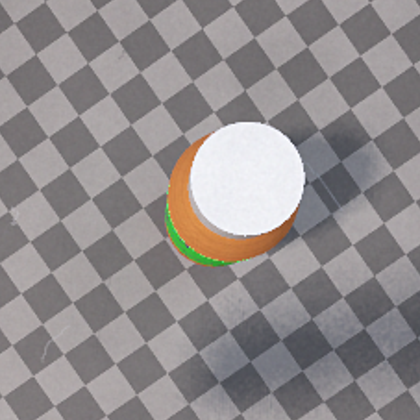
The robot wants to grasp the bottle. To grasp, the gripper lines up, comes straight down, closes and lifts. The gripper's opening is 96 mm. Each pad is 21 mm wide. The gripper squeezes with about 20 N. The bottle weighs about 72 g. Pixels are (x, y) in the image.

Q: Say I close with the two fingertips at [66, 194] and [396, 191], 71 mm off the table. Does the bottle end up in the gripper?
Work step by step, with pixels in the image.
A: Way in: clear.
The fingers overlap it by 31 mm from their tips.
Width at the pads: 37 mm
Once gripped, the pads press on it head-on.
Weight: about 72 g
Center of mass: [225, 204], 1 mm horizontally from the middle of where it's gripped
The pads can hold that.
Answer: Yes
